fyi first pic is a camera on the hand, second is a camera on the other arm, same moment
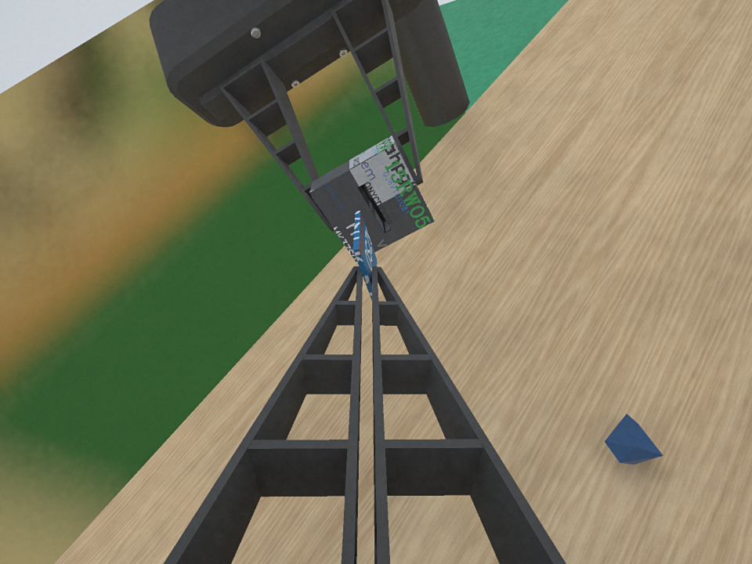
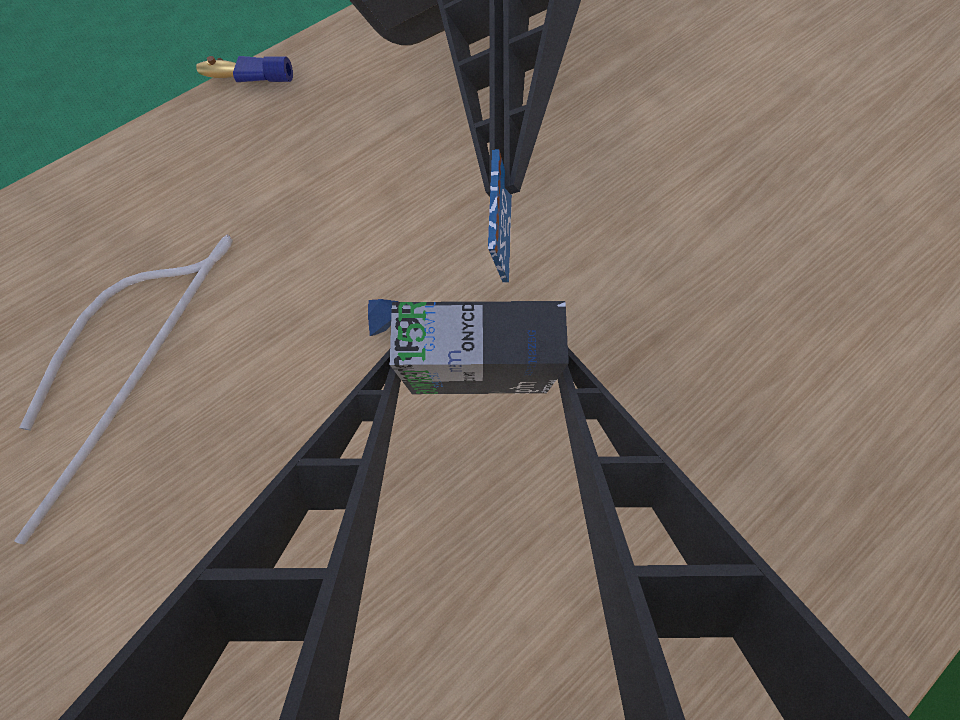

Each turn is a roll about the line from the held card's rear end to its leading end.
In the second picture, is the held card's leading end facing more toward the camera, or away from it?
Toward
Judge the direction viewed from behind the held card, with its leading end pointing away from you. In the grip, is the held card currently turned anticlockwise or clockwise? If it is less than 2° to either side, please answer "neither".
Anticlockwise
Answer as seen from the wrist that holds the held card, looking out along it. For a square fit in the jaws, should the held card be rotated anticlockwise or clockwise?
Clockwise
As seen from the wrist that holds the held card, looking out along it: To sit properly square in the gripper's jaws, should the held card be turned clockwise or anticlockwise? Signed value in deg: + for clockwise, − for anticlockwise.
17.3
